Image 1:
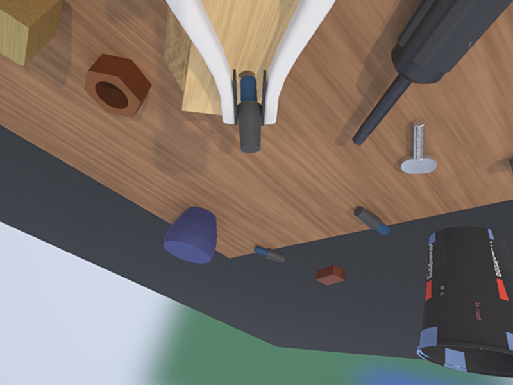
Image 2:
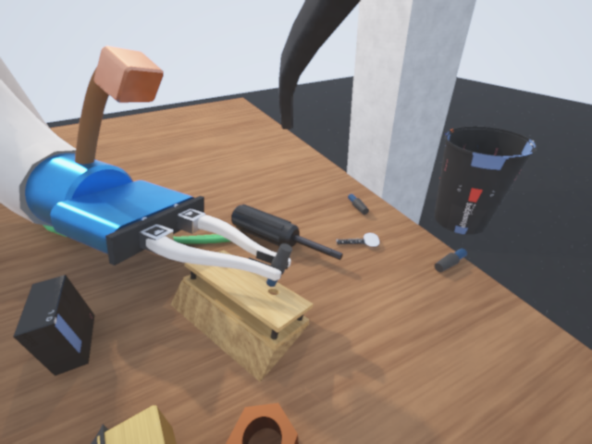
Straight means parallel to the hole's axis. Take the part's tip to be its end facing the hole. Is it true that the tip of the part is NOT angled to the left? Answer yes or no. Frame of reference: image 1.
yes

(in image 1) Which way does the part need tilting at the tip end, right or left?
Left

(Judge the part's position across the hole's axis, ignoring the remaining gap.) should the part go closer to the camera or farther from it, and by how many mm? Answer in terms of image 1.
farther from the camera, 3.4 mm

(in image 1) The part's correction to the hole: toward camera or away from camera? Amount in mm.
Away from camera, 3.4 mm.

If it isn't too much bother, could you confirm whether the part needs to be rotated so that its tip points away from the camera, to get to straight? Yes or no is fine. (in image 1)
Yes
